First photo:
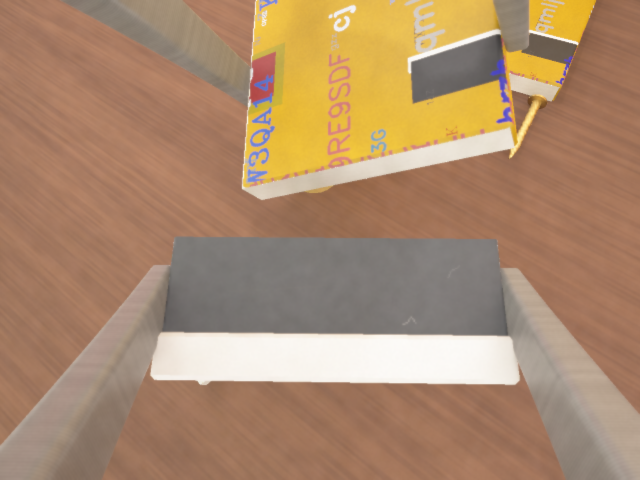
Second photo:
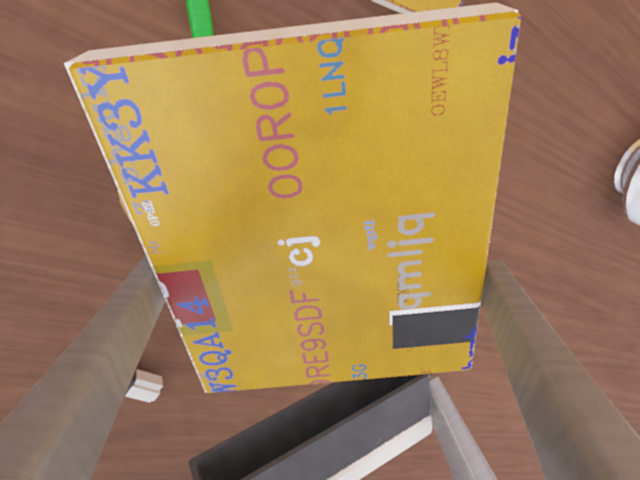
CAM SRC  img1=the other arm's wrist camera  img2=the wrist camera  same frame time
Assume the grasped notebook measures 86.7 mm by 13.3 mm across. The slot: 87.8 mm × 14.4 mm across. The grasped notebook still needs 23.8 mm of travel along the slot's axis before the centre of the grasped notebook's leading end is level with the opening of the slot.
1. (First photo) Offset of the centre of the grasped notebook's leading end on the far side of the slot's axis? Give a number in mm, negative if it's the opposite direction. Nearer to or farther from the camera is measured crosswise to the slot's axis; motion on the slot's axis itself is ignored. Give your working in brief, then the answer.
The first photo: leading end at (364, 170), slot at (334, 247)
The second photo: leading end at (336, 366), slot at (316, 414)
Let g be the gap along the axis, d the offset away from the first photo's camera, and s the offset to the right in the first photo
s ≈ 9.3 mm
In the first photo it looks 23.8 mm out along the axis: 0.96 g - 0.29 d + 0.01 s = 23.8
In the second photo it looks 12.9 mm out along the axis: 0.57 g + 0.79 d + 0.21 s = 12.9
Solving: g = 23.7 mm, d = -3.3 mm
Final answer: -3.3
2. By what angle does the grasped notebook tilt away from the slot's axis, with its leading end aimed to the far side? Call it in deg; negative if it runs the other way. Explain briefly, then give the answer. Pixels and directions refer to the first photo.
Leading end at (364, 170)
50 mm back along its center line: (362, 36)
If it were straight, that would be at (362, 39)
The difference has a component of 2.6 px to the near side
At about 2.19 px/mm, that's 2.6 / 2.19 = 1.2 mm
Its tail end leans asin(1.2 / 50) = 1° that way, so its leading end points to the far side
Final answer: 1
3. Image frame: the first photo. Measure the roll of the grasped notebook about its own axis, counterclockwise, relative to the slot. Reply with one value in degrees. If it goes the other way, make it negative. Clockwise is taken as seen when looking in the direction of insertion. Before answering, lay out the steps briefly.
Across its leading end, its midline runs from (253, 194) to (514, 137)
Matched to the slot, that would run from (226, 169) to (504, 170)
So it's rolled about 27° clockwise
Final answer: -27
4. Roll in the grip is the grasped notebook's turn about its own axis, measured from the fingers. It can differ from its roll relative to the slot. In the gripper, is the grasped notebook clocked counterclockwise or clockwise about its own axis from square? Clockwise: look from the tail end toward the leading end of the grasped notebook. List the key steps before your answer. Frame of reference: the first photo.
Across its leading end, its midline runs from (253, 194) to (514, 137)
Square in the fingers, that would run from (256, 195) to (513, 134)
So it's rolled about 2° counterclockwise
Final answer: Counterclockwise
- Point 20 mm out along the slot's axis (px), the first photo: (335, 186)
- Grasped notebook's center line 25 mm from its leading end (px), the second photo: (329, 313)
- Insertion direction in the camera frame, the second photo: [0.11, 0.83, 0.55]
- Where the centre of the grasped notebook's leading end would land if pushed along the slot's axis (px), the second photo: (343, 409)
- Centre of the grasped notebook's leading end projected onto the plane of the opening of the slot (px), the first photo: (366, 243)
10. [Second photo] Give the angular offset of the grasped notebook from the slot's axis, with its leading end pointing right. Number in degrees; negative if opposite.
0
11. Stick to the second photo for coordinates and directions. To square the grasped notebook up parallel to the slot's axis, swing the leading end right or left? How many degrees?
0°
